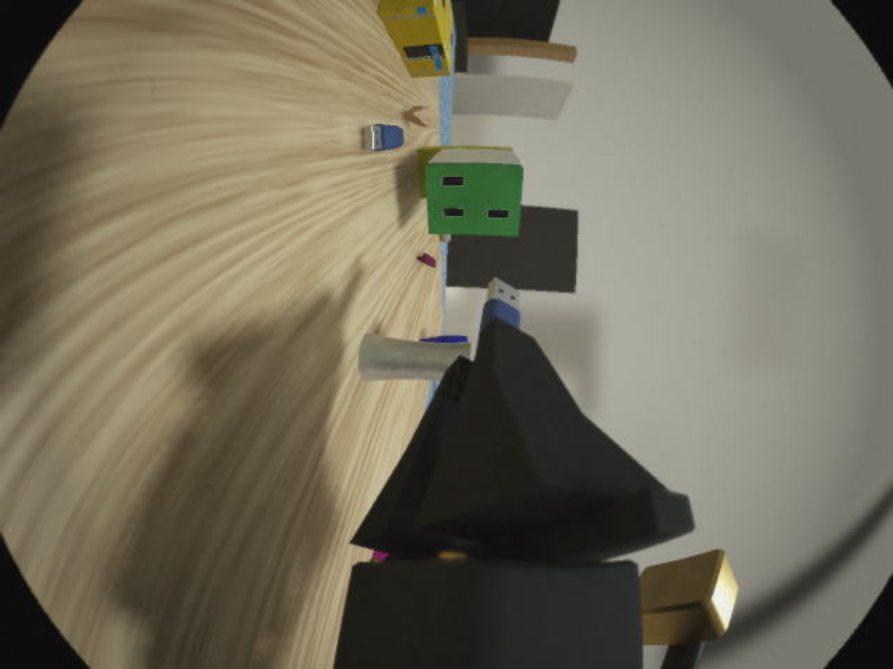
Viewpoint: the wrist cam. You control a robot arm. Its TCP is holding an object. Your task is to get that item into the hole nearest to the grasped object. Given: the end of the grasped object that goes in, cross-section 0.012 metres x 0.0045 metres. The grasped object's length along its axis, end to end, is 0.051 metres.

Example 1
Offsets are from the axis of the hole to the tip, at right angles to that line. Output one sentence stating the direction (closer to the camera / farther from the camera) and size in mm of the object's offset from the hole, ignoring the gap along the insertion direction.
The object is 1.6 mm farther from the camera.

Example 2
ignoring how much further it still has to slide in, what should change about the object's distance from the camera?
make it closer

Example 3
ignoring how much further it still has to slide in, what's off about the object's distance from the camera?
it's too far

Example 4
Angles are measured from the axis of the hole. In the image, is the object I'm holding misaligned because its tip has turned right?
Yes

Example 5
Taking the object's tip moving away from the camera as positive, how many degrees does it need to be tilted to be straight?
10.1°

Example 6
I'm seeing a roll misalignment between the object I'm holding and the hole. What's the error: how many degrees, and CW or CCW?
32.0° CW
